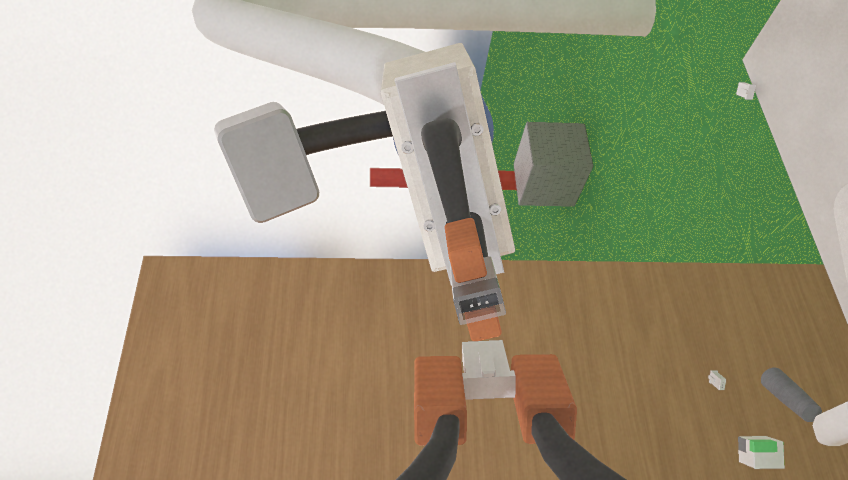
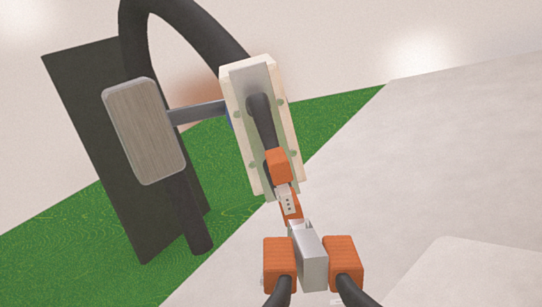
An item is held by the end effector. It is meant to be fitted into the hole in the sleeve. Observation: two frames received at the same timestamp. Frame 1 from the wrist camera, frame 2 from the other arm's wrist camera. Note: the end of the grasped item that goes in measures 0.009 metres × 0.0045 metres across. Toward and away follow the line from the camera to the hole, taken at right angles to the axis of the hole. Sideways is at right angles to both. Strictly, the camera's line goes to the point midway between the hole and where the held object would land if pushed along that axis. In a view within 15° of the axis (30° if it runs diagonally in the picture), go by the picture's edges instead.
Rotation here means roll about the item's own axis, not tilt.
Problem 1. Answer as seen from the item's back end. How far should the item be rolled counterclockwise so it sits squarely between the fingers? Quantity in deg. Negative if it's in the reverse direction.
-2.0
